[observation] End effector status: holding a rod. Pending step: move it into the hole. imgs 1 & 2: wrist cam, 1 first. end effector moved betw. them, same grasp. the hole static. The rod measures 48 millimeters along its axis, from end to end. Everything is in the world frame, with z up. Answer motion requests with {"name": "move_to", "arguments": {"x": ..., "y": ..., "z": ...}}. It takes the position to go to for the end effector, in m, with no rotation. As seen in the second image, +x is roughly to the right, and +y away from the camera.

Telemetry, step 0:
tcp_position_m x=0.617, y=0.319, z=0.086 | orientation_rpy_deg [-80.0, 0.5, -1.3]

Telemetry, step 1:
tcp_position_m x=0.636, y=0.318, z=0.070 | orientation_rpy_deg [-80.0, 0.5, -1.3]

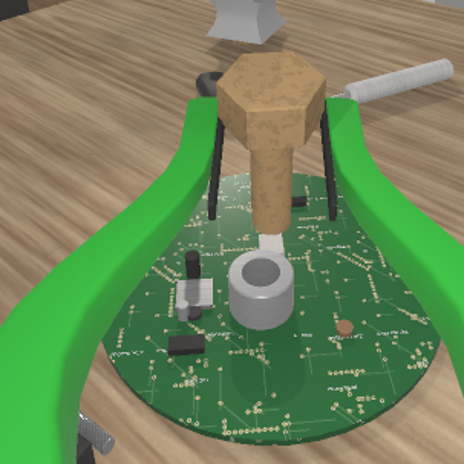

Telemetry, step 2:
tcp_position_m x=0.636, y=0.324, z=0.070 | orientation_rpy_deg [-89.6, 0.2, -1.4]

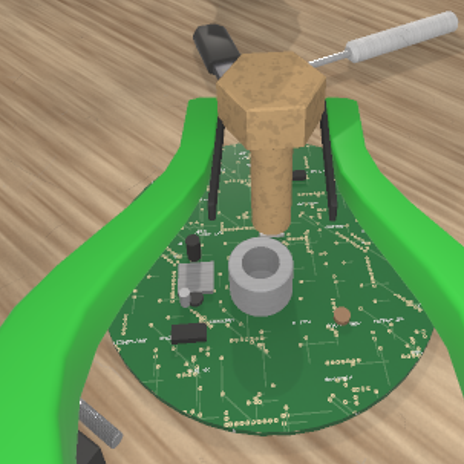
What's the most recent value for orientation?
[-89.6, 0.2, -1.4]
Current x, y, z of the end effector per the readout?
x=0.636, y=0.324, z=0.070
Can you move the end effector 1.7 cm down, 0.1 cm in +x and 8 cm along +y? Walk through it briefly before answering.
Now at x=0.636, y=0.324, z=0.070
Move by x=0.001, y=0.080, z=-0.017
x: 0.636 + 0.001 = 0.637
y: 0.324 + 0.080 = 0.404
z: 0.070 - 0.017 = 0.053
Answer: {"name": "move_to", "arguments": {"x": 0.637, "y": 0.404, "z": 0.053}}
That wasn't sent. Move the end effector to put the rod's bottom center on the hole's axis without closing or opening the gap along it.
{"name": "move_to", "arguments": {"x": 0.633, "y": 0.326, "z": 0.070}}
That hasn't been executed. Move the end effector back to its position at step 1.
{"name": "move_to", "arguments": {"x": 0.636, "y": 0.318, "z": 0.070}}
